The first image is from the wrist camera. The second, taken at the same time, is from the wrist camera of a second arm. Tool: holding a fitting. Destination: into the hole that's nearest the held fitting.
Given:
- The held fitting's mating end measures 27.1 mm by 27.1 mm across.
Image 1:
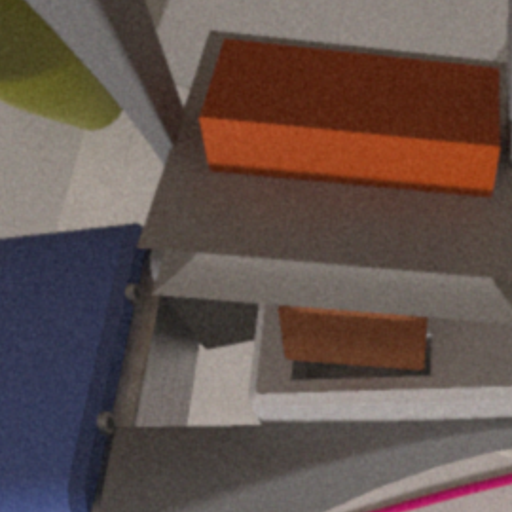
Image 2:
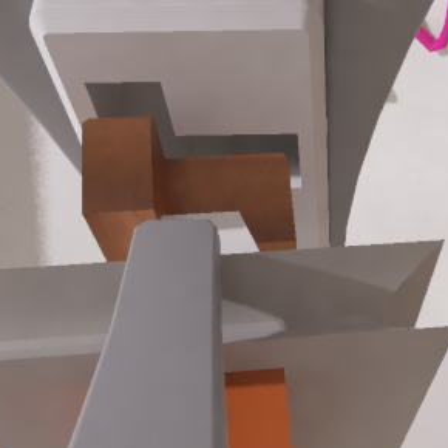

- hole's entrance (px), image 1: (363, 320)
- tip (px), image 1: (360, 316)
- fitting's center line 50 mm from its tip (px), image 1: (358, 101)
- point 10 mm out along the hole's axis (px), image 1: (357, 290)
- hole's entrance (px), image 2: (208, 163)
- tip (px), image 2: (200, 177)
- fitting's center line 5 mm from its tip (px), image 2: (201, 205)
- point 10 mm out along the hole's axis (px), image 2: (204, 213)
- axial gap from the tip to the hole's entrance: 0.003 m
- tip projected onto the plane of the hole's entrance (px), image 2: (201, 162)
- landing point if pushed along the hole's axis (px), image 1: (362, 324)
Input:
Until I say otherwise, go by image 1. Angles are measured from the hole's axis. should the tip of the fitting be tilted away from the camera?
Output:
yes
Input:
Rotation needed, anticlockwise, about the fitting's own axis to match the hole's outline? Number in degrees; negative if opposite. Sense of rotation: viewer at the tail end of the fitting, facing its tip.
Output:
2.5
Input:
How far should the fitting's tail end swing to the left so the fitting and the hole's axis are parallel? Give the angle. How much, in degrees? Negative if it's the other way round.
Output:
8.1
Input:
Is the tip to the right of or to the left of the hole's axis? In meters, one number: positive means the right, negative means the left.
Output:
0.000
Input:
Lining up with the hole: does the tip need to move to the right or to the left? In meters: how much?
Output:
0.000 m
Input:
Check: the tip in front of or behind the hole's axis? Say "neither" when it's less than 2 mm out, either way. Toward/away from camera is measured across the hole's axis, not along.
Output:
neither
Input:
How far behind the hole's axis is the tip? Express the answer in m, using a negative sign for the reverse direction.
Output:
-0.001
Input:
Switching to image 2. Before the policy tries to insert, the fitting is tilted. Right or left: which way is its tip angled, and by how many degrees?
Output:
Left, 6.7 degrees
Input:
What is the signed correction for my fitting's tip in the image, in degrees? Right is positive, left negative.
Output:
6.7°
